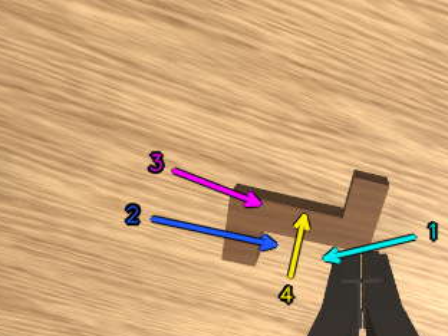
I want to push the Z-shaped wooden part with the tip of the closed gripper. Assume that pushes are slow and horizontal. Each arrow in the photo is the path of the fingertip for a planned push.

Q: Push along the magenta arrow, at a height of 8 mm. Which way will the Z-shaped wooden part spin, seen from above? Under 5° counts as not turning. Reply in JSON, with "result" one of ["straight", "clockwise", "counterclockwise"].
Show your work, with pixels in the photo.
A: The push goes from [174, 170] to [258, 203].
In the photo, it goes mostly right.
The center of mass is at [303, 219].
The push's line passes through the center of mass.
Pushing right, through the center of mass, slides it with almost no turn.
Answer: {"result": "straight"}
